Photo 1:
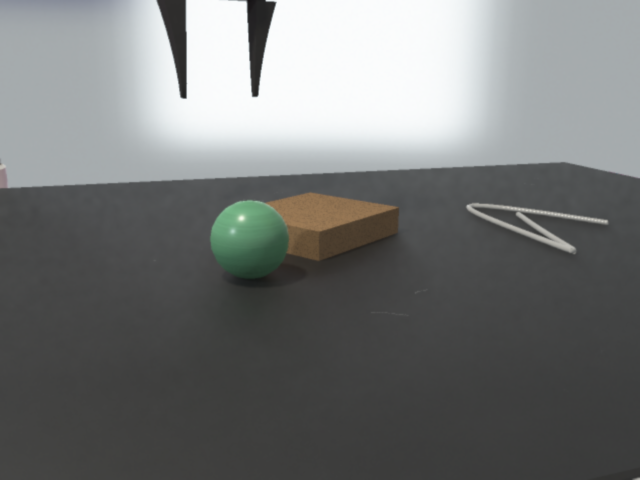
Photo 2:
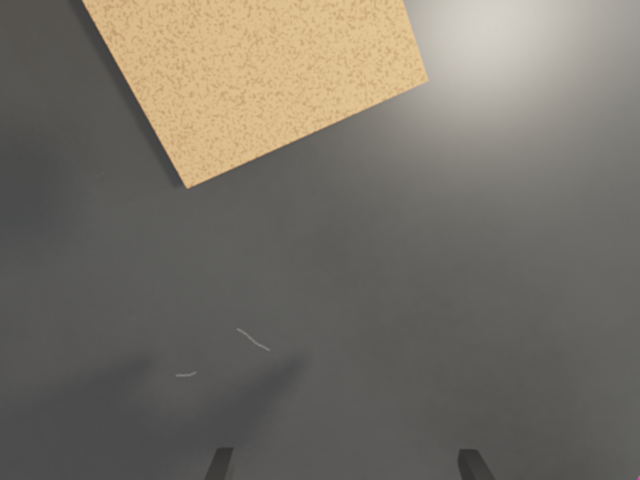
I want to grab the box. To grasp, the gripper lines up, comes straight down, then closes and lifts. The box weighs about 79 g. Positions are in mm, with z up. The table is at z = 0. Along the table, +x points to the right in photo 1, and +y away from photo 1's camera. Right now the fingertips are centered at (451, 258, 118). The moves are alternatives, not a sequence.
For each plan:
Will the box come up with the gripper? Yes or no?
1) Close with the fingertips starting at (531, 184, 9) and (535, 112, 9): No
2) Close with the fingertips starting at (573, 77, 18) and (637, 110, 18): No
